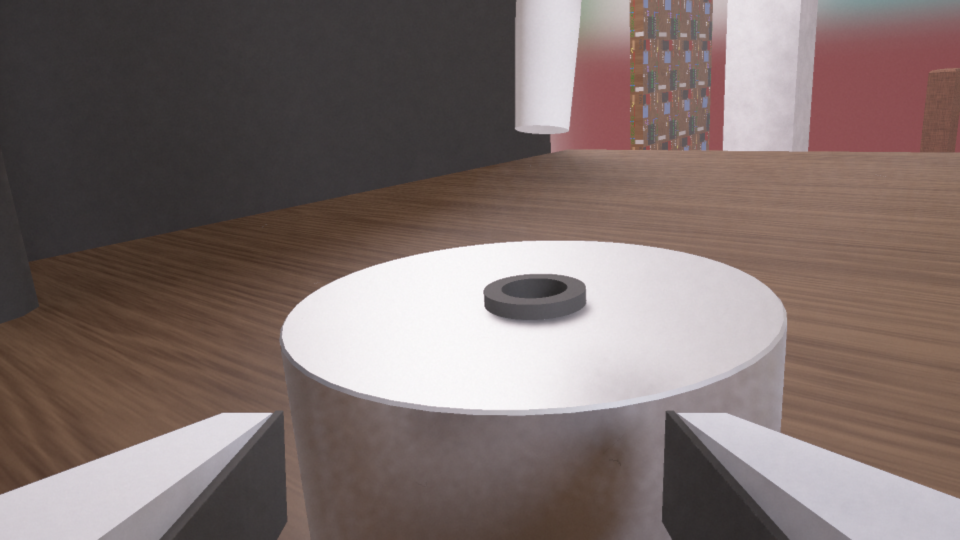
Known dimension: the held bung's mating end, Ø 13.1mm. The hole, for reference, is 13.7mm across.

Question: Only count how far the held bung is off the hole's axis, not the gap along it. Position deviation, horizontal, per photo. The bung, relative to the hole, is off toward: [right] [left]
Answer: Right
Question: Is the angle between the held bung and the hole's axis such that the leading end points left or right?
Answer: left
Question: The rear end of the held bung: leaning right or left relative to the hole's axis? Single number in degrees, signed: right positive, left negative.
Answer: 5.4
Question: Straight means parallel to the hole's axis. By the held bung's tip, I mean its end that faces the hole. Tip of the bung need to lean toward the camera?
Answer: No
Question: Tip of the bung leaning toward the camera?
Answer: Yes
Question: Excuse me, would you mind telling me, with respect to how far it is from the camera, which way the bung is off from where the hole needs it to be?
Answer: Too far from the camera
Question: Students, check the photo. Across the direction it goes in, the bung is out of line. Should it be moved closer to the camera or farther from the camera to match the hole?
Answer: Closer
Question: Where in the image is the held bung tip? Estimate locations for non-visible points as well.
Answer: (541, 129)
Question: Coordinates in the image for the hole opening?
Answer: (534, 287)
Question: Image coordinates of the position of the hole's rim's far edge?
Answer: (534, 278)
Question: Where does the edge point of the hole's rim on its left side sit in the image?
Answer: (501, 289)
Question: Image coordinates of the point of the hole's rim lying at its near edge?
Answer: (534, 298)
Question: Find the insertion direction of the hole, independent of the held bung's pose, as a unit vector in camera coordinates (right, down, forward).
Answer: [0.07, 0.96, 0.26]
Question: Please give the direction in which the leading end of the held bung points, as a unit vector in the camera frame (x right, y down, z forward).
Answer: [-0.05, 1.00, 0.05]
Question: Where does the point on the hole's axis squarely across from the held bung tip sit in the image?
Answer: (527, 133)
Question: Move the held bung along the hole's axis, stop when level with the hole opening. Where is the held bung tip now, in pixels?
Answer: (547, 275)
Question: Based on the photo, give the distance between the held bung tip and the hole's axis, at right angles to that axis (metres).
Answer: 0.0092 m
